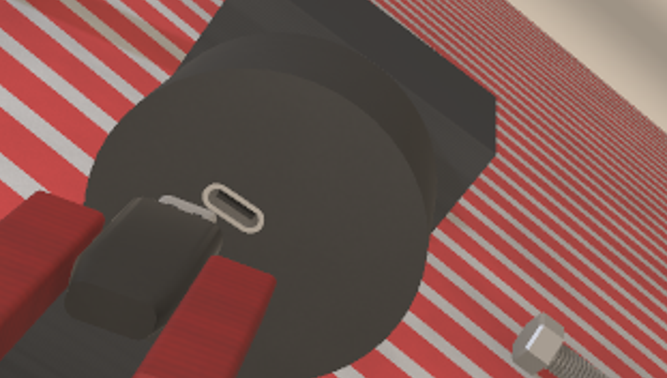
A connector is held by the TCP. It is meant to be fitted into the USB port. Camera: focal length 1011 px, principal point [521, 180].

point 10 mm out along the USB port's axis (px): [217, 233]
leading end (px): [188, 210]

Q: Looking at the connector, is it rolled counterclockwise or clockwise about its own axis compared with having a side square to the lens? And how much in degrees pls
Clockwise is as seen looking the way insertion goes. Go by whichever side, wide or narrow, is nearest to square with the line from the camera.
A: 16° counterclockwise

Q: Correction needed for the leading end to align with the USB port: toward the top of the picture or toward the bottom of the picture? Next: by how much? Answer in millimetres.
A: 4.3 mm down

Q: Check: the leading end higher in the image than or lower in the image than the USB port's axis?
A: higher
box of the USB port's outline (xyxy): [208, 188, 258, 228]
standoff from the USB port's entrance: 11.6 mm
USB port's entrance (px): [233, 208]
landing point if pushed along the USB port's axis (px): [210, 182]

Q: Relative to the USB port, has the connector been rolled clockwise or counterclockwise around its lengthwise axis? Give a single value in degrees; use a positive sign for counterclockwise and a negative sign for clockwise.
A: 15

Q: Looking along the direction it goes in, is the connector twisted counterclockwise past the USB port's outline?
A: Yes.
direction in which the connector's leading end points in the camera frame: [-0.03, -0.34, 0.94]
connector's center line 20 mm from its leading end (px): [143, 268]
